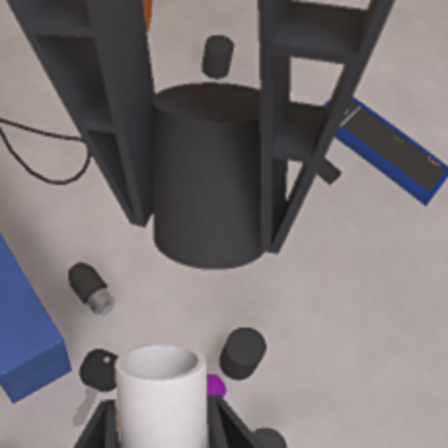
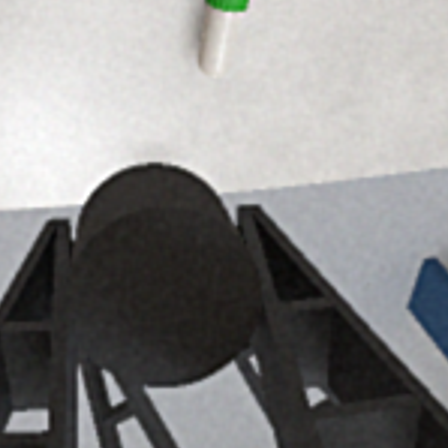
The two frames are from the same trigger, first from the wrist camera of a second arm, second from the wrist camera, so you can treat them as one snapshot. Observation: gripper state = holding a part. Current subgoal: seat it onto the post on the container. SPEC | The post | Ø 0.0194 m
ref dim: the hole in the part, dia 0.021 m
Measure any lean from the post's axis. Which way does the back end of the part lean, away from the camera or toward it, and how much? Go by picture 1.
Toward the camera, 17 degrees.

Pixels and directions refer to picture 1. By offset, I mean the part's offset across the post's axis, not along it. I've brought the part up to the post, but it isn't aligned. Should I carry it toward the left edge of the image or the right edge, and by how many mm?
The left edge, 11.1 mm

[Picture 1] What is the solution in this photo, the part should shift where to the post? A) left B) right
A

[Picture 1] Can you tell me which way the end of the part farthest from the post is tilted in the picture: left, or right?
Right

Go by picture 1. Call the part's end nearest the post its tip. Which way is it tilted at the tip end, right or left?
left

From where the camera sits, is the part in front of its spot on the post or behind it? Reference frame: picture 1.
behind

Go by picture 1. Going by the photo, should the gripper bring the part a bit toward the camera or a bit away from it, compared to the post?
A bit toward the camera, 11.0 mm.

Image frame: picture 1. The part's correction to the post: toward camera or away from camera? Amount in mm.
Toward camera, 11.0 mm.
